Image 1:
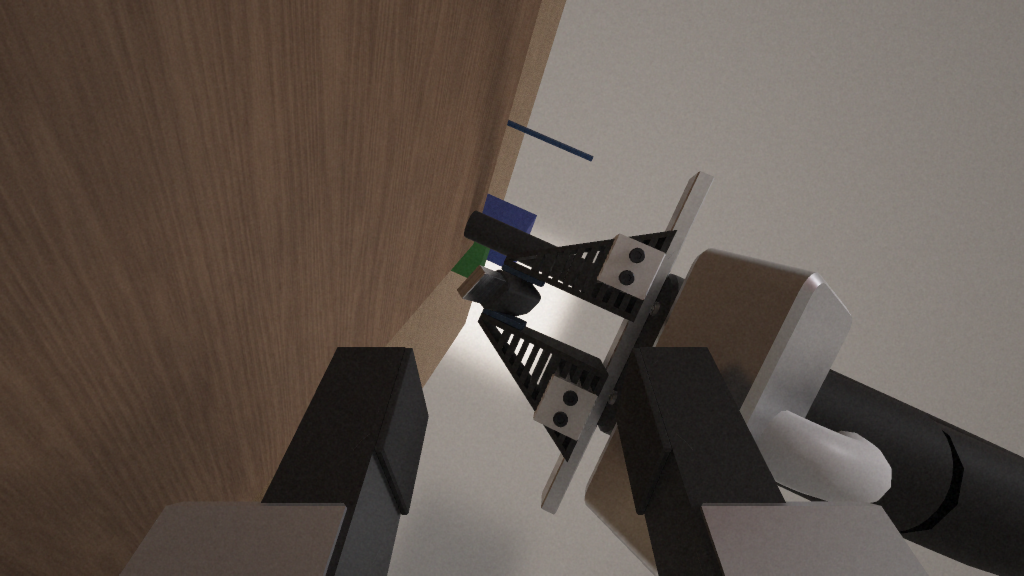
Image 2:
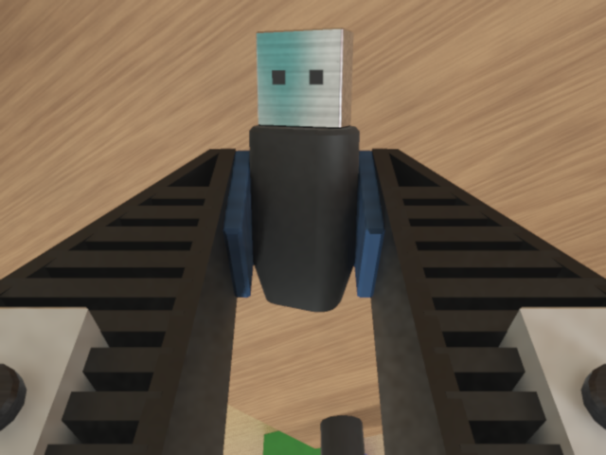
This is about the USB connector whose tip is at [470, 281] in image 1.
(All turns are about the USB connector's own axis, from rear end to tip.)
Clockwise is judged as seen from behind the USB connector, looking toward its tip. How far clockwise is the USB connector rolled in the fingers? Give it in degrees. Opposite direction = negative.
-24
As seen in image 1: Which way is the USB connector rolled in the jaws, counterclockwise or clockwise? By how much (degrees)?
Clockwise, 24 deg
